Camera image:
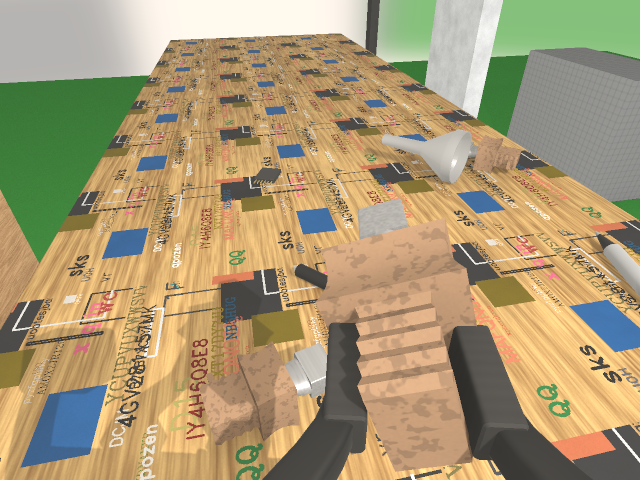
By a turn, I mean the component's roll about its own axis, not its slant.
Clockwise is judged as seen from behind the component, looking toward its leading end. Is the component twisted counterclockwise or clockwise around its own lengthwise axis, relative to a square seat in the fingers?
Counterclockwise

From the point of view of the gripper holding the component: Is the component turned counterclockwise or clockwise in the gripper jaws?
Counterclockwise
